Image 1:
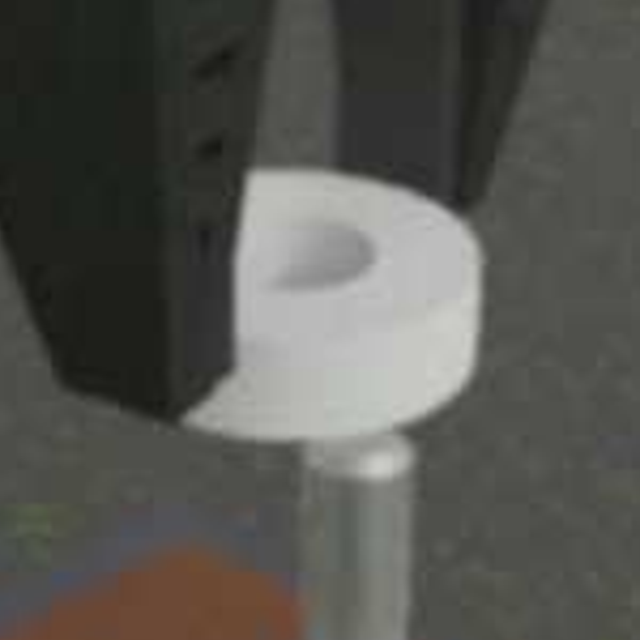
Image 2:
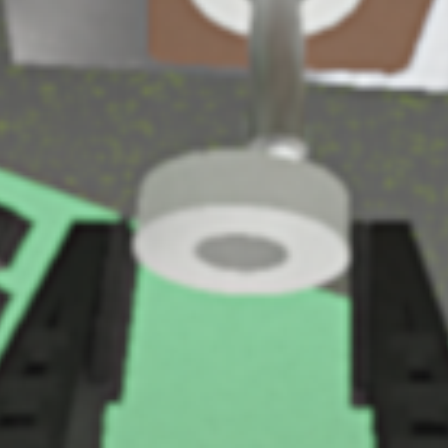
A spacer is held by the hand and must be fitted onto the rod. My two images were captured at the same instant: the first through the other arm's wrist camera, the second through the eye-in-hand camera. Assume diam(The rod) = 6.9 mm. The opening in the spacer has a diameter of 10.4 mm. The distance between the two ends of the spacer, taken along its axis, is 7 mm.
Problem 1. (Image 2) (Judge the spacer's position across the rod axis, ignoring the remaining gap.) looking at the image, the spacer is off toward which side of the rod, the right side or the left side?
the left side

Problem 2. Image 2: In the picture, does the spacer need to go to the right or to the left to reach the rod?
It needs to go to the right.

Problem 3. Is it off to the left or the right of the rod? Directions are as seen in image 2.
left

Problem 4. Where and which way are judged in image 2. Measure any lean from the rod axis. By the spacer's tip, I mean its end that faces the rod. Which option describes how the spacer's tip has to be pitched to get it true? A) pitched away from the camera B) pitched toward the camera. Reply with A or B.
A

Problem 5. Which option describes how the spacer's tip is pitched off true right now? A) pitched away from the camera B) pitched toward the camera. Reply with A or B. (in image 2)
B

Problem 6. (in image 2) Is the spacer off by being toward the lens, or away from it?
Toward the lens, 3 mm.

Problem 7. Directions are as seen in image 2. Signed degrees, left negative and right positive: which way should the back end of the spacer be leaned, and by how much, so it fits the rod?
+2°
